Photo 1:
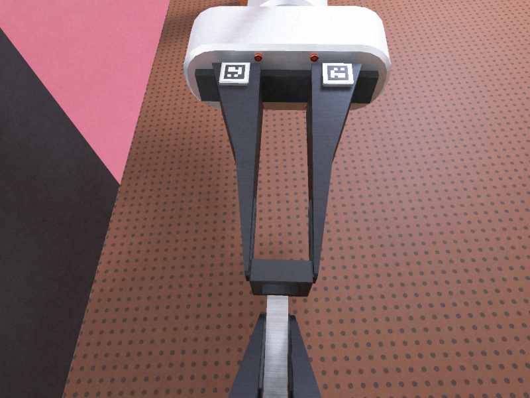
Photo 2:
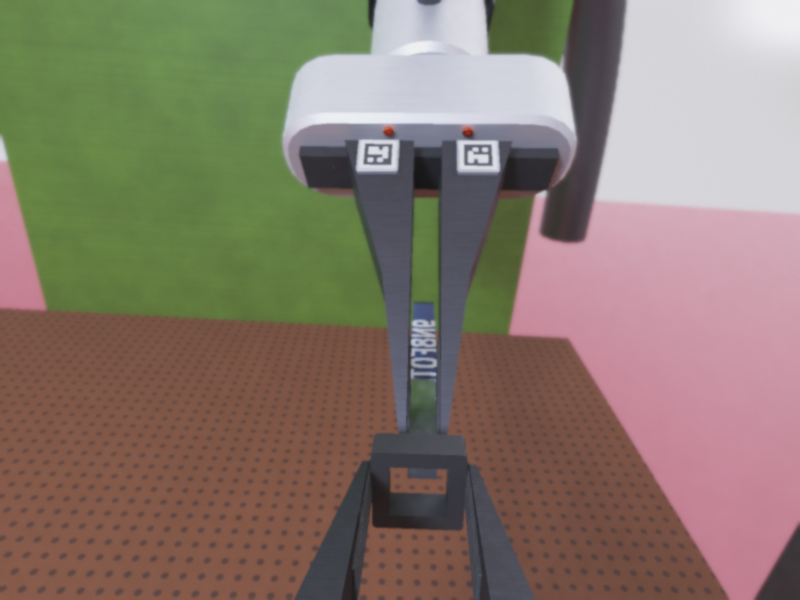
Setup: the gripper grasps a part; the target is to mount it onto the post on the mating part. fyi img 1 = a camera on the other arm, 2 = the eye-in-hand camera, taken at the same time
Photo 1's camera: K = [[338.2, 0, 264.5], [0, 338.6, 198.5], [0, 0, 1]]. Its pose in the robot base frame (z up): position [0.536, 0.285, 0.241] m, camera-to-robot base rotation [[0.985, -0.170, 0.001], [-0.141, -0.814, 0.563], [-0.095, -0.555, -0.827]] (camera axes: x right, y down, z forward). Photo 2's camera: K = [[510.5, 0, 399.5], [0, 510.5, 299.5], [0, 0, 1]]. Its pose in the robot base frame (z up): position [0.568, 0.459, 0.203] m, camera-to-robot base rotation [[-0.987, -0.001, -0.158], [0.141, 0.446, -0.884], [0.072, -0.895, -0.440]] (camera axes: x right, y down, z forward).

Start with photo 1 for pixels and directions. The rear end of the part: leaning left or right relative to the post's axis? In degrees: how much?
0 deg
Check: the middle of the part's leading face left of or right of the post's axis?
right
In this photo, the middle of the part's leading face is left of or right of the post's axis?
right
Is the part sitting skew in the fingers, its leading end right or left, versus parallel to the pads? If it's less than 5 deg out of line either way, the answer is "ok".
ok
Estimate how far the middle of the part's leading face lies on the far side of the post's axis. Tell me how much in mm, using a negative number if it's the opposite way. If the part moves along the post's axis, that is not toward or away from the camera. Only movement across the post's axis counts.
-1.3
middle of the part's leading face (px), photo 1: x=280, y=289
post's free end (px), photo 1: x=277, y=297
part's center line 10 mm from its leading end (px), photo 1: x=280, y=269
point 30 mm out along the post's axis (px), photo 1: x=279, y=238
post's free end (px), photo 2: x=422, y=466
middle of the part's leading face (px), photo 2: x=418, y=470
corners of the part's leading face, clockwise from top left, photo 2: x=373, y=432, x=465, y=434, x=460, y=507, x=375, y=504
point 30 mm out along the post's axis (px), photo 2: x=421, y=539
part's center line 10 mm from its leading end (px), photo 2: x=418, y=492
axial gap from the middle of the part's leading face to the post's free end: 3.6 mm
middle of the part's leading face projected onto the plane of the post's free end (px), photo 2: x=418, y=463
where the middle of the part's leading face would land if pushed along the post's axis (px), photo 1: x=280, y=297
